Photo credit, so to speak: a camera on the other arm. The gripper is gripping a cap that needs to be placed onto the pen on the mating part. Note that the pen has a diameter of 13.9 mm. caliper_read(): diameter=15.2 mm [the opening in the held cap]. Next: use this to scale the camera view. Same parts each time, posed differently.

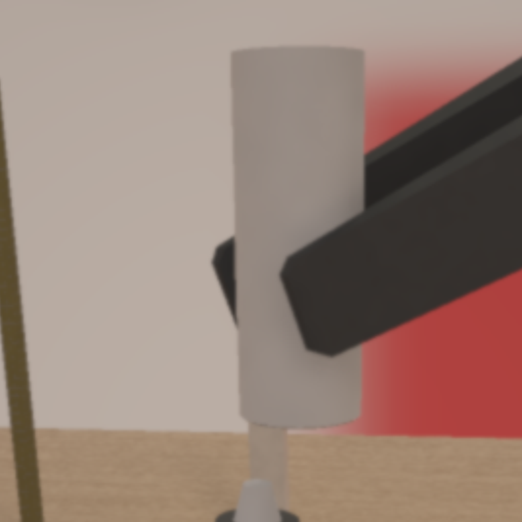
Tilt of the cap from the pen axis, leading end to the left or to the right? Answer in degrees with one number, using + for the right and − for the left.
+1

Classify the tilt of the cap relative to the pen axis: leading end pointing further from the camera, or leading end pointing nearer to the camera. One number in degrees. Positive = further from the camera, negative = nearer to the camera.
0

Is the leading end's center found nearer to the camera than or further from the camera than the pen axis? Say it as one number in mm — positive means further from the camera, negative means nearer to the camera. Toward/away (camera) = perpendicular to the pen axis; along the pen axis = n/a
-0.7

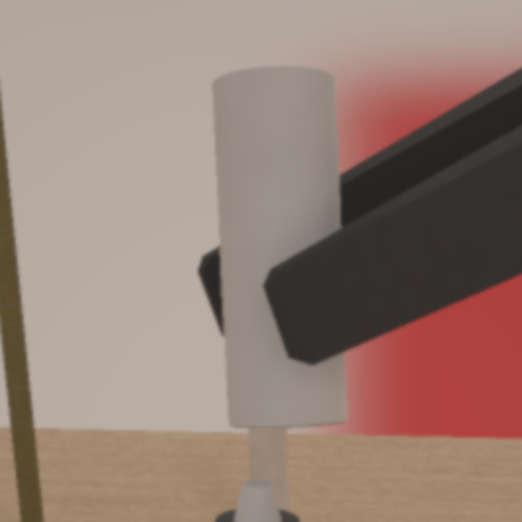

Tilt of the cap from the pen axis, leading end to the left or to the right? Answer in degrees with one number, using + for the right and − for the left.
+3

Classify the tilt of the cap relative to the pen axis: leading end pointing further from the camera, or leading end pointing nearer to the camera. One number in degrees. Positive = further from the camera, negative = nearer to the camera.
-10

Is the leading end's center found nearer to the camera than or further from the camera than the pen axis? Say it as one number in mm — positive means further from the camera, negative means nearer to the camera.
+2.4

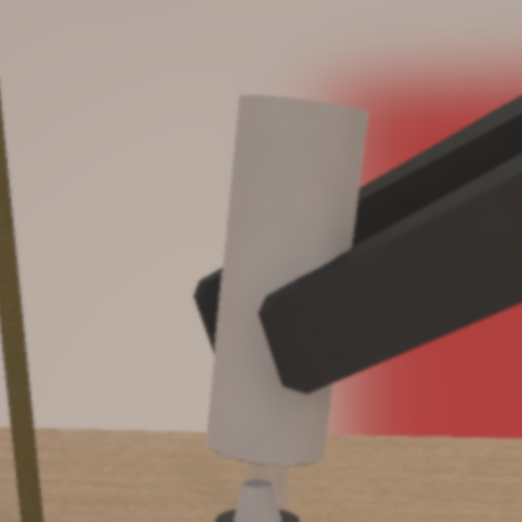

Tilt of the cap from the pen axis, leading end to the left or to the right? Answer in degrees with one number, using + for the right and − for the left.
-6

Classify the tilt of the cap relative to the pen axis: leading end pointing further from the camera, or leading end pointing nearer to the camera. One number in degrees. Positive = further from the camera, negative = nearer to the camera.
0

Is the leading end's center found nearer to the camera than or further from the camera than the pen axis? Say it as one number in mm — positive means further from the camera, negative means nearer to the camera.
+1.4
